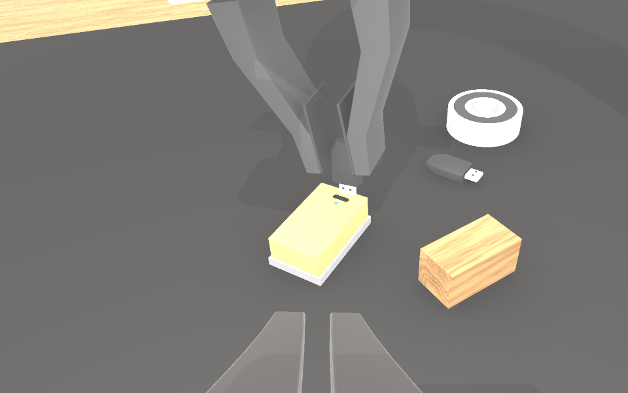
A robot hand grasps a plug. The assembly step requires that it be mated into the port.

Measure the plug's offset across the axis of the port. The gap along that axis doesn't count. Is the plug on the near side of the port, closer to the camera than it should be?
Yes
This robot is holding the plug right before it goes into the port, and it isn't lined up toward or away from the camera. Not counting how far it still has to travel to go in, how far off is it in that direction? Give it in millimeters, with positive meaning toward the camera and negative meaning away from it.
+2.3 mm
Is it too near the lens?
Yes
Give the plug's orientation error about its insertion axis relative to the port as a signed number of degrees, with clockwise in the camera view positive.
-9°
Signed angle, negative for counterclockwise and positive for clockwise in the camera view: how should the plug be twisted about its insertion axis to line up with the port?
9°
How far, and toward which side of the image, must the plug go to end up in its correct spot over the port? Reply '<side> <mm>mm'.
left 3.4mm
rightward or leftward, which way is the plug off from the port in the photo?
rightward
